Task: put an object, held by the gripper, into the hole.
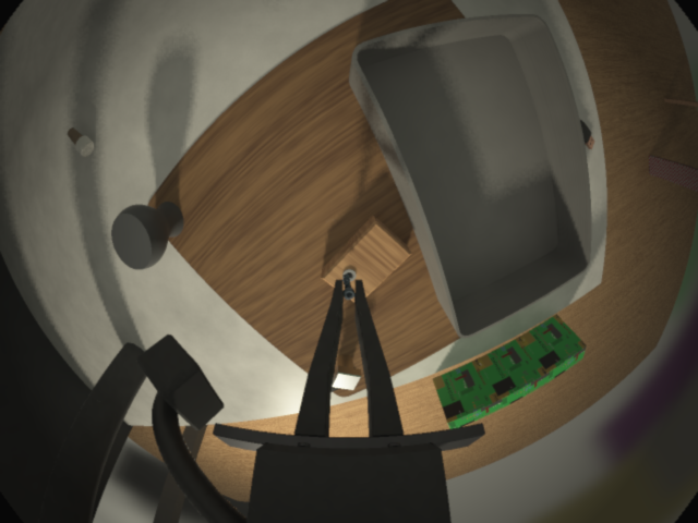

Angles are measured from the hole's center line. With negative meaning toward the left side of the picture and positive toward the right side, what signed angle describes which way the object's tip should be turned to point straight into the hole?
+3°

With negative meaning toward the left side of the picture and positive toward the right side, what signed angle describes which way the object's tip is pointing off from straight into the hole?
-3°

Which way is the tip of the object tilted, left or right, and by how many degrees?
Left, 3 degrees

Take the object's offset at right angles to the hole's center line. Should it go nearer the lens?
No

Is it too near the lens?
Yes

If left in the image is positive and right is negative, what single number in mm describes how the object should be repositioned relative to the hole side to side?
-2.7 mm

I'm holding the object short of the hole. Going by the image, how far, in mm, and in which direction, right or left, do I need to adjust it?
2.7 mm, right
